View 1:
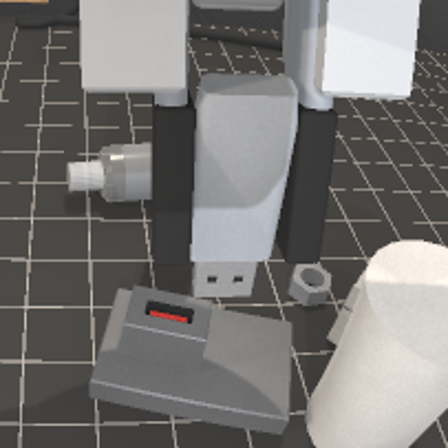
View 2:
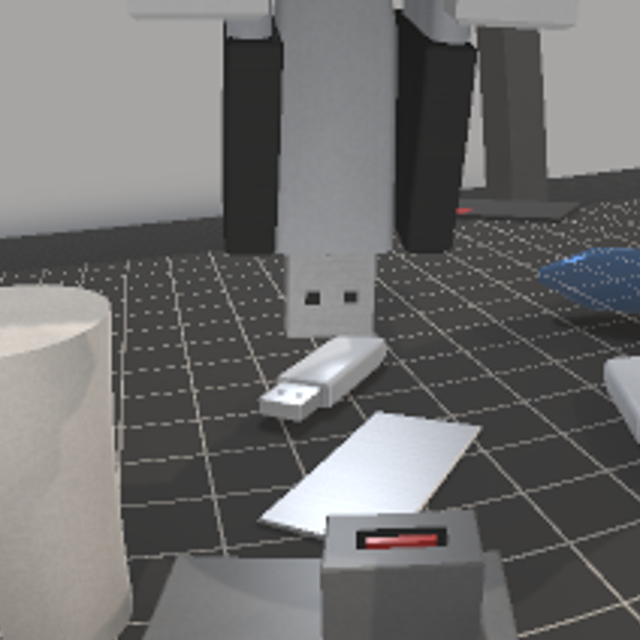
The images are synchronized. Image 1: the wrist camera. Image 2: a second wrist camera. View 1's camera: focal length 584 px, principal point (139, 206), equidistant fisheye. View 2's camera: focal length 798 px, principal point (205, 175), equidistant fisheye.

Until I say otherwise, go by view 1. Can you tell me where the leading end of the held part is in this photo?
(221, 289)
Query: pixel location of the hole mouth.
(169, 311)
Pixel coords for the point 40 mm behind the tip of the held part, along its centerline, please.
(244, 128)
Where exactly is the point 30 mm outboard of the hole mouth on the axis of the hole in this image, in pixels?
(186, 225)
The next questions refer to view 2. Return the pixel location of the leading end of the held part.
(327, 332)
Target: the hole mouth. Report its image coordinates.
(401, 538)
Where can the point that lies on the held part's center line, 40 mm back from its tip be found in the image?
(333, 43)
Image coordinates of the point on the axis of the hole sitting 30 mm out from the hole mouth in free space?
(400, 333)
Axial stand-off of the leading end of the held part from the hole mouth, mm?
26.0 mm
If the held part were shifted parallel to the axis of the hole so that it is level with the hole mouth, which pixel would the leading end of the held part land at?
(335, 492)
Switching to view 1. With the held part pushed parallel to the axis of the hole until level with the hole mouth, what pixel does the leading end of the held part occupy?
(200, 360)
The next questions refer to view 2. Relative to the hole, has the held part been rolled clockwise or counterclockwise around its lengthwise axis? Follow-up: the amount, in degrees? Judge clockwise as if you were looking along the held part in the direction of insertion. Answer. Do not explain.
Counterclockwise, 11.3 deg
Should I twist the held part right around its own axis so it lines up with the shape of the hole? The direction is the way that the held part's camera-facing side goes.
No
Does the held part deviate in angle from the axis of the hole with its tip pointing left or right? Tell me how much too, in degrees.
Left, 4.9 deg
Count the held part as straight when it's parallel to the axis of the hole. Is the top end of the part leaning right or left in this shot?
Right.
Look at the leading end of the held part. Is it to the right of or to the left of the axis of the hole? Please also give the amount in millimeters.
Left, 9.5 mm
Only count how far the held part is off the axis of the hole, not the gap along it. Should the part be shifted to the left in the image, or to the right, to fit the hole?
It should be shifted to the right.
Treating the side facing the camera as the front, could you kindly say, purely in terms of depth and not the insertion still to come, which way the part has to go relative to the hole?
Toward the front
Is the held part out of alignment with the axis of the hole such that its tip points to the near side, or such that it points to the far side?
Near side
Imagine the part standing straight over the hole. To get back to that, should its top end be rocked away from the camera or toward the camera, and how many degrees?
Toward the camera, 2.1 degrees.
